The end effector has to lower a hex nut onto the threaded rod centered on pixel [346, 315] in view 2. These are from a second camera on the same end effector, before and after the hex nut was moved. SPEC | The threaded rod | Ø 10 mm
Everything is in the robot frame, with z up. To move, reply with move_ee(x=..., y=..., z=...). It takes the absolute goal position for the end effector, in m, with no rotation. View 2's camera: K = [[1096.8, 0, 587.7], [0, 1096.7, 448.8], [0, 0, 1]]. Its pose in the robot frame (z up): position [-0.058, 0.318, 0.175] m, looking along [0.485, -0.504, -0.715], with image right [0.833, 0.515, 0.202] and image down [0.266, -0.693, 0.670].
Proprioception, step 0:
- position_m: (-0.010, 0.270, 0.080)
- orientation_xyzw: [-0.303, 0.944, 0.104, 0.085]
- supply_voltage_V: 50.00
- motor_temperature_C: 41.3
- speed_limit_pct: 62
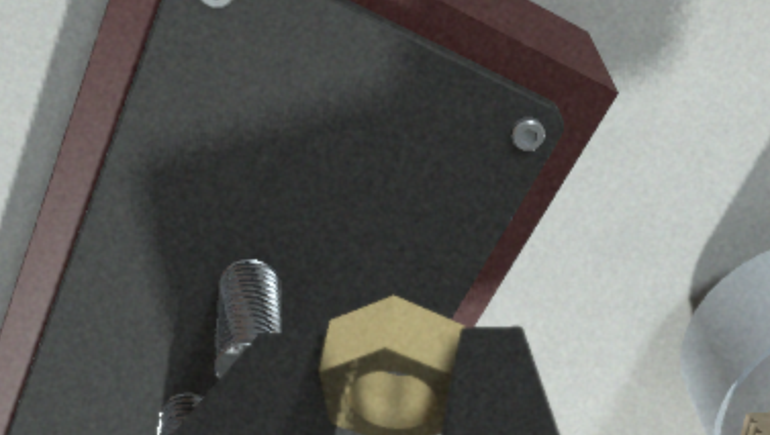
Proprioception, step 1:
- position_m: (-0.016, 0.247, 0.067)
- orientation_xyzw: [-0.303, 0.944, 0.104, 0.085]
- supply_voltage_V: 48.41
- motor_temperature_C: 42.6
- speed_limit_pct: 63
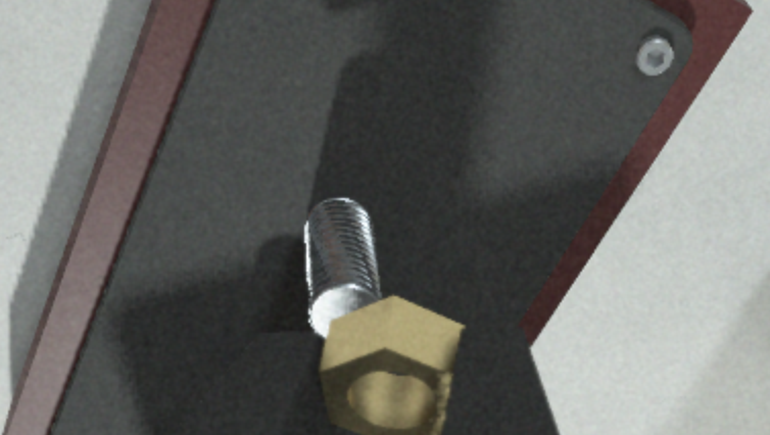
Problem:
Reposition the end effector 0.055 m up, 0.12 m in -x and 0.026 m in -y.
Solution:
move_ee(x=-0.136, y=0.221, z=0.122)
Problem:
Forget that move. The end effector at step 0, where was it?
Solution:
(-0.010, 0.270, 0.080)
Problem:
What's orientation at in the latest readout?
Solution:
[-0.303, 0.944, 0.104, 0.085]
